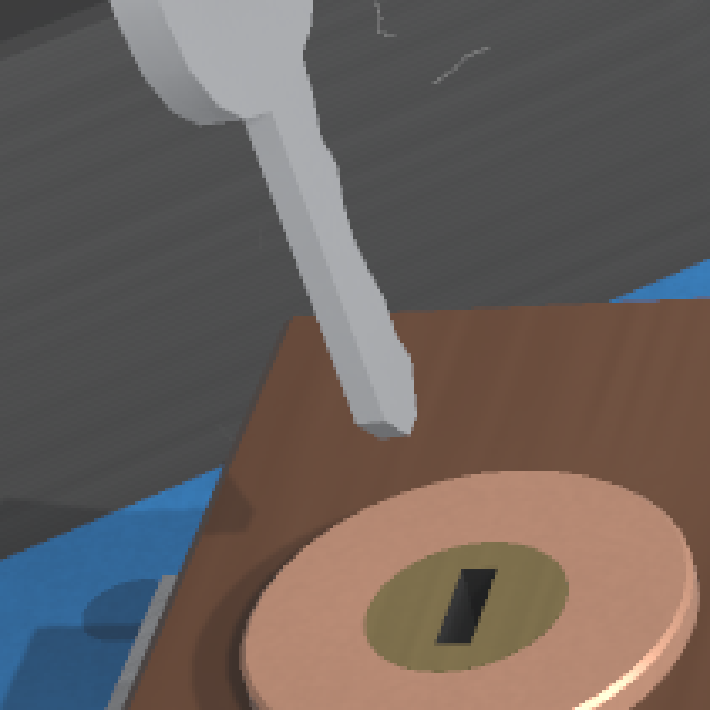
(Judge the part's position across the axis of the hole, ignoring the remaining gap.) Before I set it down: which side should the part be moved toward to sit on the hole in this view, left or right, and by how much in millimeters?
Right, 1 millimeter
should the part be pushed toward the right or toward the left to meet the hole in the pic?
toward the right
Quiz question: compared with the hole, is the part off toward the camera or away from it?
Toward it
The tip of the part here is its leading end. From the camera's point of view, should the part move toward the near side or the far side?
Toward the far side.
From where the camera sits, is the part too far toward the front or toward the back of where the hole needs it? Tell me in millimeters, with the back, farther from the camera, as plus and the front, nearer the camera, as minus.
-3 mm
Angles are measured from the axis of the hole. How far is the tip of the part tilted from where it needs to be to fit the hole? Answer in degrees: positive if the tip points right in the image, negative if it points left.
+5.0°
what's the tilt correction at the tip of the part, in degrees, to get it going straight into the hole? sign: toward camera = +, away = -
-3.1°
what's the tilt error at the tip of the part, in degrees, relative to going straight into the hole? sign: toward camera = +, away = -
+3.1°
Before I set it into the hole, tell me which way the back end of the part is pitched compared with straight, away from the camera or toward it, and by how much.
Away from the camera by 3.1°
